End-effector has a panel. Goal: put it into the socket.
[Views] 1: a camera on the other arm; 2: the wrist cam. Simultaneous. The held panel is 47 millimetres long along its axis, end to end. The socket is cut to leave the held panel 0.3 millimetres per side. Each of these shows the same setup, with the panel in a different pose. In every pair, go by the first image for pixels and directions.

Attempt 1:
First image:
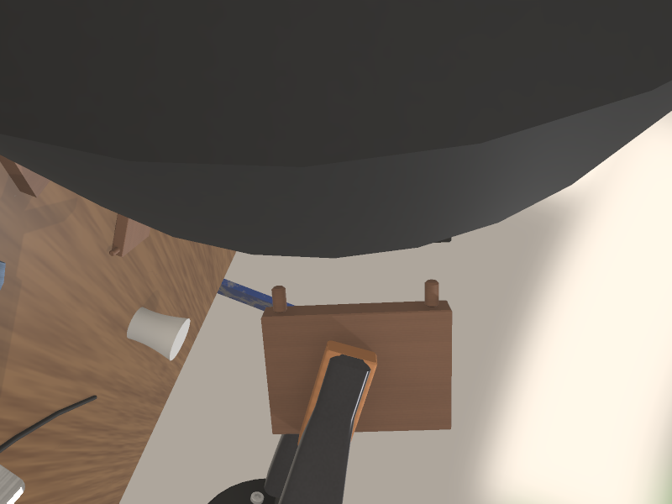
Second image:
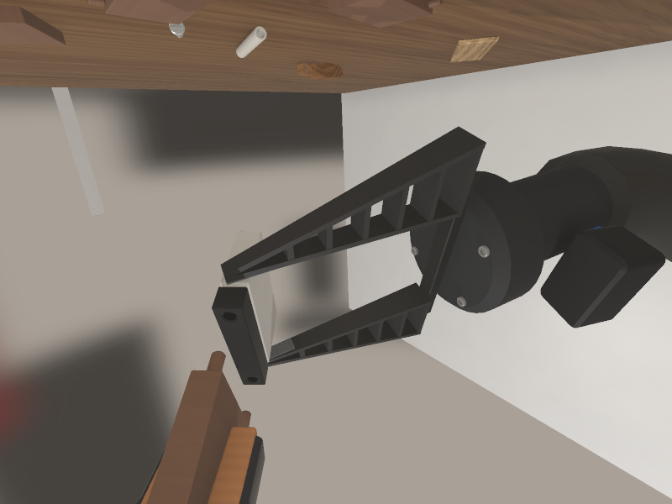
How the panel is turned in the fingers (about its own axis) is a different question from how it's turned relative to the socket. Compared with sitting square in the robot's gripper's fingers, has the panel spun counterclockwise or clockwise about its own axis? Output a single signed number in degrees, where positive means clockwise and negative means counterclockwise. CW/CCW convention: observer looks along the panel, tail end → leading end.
0.0

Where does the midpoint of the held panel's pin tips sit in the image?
(354, 284)

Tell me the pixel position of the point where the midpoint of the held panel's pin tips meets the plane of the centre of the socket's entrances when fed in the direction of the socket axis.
(352, 242)

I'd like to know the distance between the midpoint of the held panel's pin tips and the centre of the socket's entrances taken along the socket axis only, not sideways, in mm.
12.7 mm

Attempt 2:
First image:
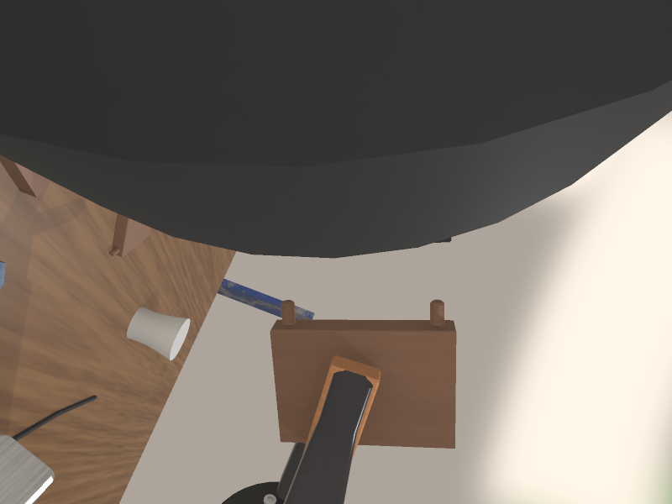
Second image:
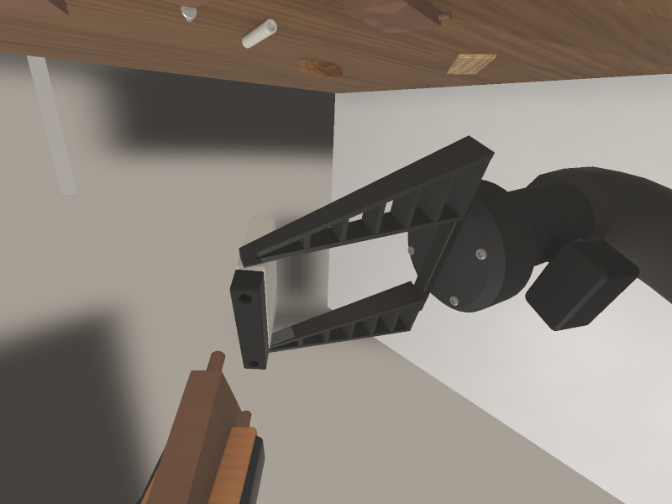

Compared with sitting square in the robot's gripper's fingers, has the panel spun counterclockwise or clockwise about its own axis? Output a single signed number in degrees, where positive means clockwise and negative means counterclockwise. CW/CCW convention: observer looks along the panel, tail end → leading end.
-0.3

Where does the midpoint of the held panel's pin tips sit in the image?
(360, 301)

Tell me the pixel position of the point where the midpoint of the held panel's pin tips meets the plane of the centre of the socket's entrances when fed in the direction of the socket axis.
(358, 240)

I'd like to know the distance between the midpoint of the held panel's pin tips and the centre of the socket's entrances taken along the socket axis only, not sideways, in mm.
19.0 mm

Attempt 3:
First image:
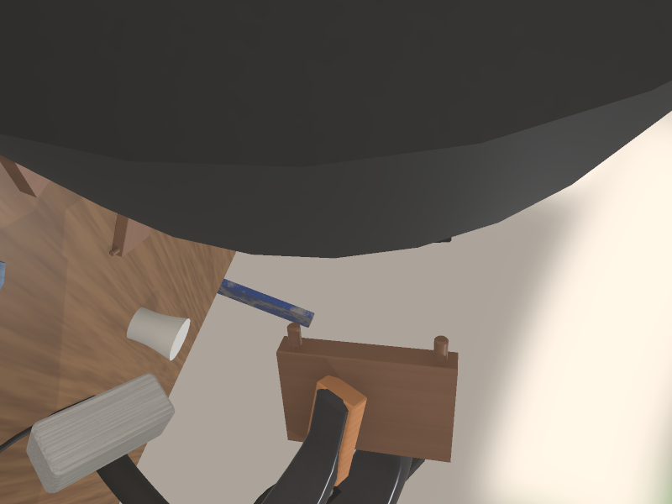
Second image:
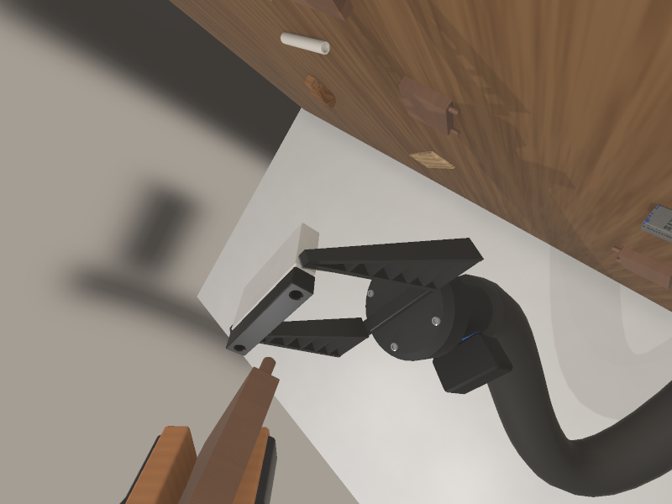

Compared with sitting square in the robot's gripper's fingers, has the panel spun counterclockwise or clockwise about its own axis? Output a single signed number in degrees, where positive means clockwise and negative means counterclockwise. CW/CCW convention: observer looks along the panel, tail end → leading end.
27.3

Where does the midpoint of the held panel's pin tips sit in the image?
(365, 331)

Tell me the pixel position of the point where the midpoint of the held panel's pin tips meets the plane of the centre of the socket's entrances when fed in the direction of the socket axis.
(361, 241)

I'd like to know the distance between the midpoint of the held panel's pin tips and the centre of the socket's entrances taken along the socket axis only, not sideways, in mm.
28.0 mm

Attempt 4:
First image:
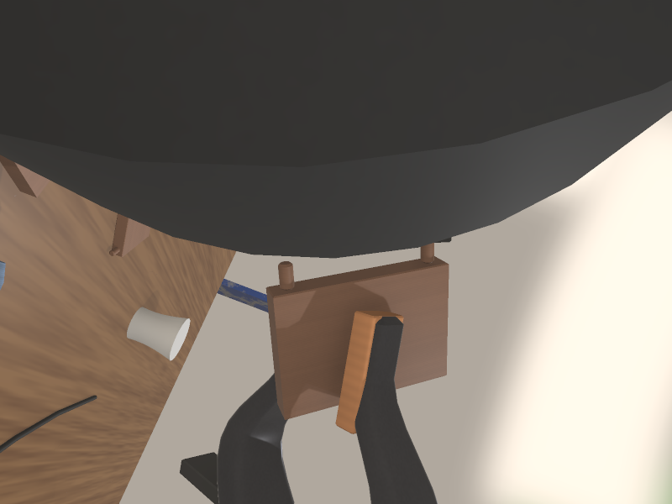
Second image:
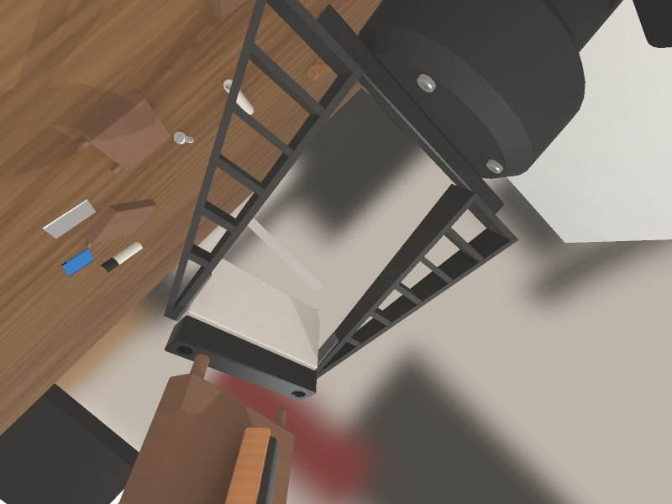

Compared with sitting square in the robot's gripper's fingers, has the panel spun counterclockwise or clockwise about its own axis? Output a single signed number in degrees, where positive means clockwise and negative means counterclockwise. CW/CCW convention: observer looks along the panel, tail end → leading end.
-24.9

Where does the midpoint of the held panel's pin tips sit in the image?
(359, 250)

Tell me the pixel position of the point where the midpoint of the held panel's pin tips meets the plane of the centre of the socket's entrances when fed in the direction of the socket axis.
(359, 240)

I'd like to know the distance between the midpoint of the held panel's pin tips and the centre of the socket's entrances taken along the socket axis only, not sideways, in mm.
2.9 mm

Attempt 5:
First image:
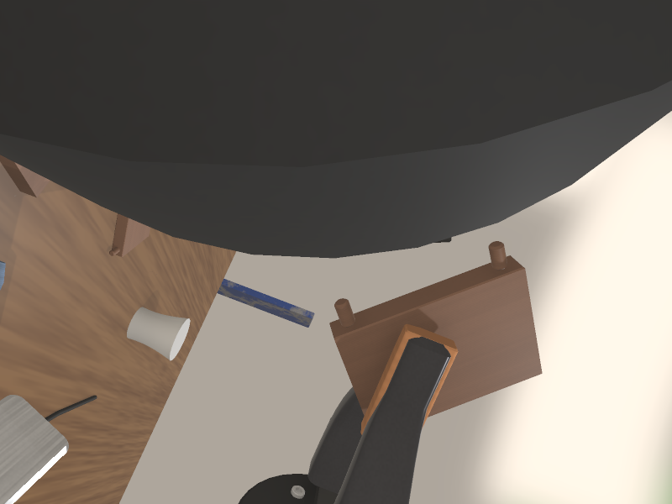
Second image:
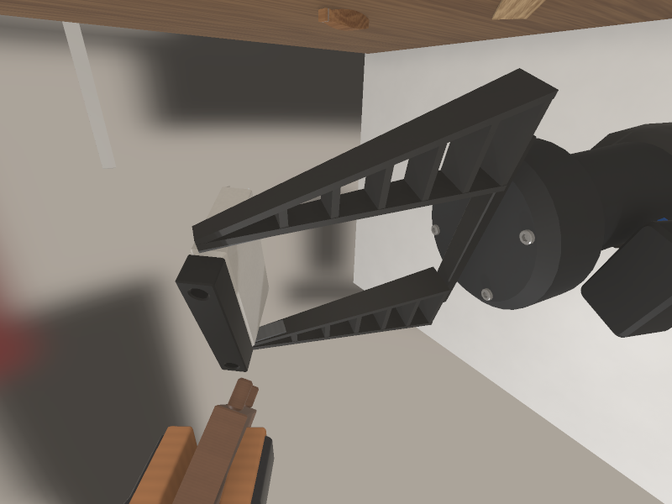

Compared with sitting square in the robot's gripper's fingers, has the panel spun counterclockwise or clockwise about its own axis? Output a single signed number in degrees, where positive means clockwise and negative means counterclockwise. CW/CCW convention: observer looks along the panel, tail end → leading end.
9.9

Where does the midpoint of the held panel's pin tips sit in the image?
(418, 272)

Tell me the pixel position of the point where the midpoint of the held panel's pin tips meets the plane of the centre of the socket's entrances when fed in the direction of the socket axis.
(418, 248)

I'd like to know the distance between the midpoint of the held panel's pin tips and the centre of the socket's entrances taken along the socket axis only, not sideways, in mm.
6.8 mm
